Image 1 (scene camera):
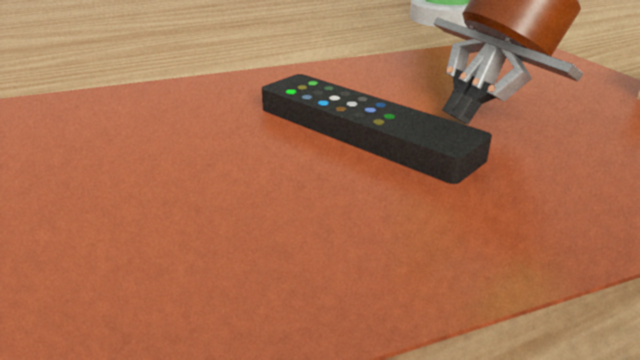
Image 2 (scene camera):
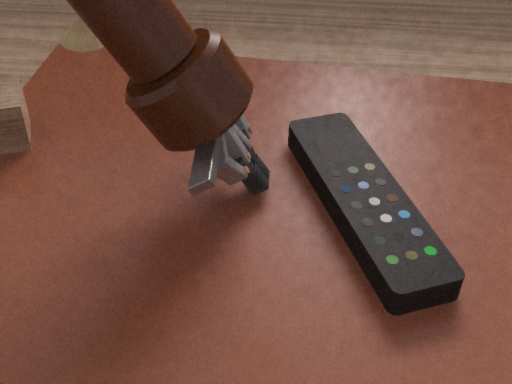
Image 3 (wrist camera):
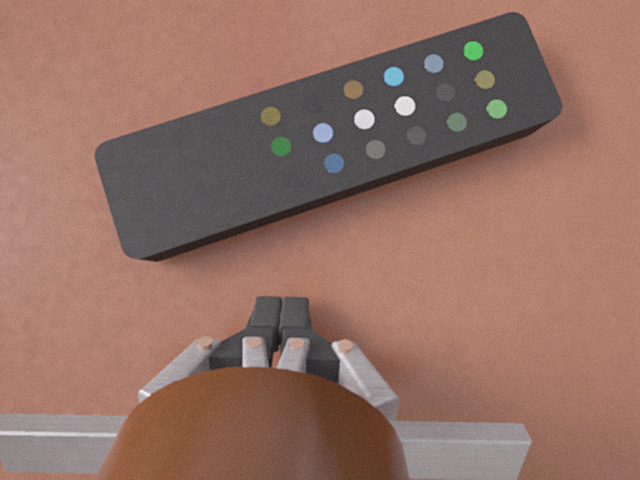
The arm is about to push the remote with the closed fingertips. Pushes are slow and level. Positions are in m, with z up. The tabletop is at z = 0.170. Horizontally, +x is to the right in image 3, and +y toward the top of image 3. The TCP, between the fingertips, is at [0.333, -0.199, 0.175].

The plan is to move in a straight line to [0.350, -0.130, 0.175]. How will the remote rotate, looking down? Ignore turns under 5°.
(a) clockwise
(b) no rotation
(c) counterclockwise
a

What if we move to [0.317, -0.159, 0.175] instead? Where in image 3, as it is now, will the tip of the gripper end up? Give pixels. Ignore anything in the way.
[243, 206]

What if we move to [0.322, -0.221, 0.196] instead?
[244, 382]

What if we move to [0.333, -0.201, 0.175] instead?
[282, 316]

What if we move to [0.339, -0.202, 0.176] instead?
[299, 318]

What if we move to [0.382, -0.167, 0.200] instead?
[429, 215]

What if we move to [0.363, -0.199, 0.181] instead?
[364, 310]
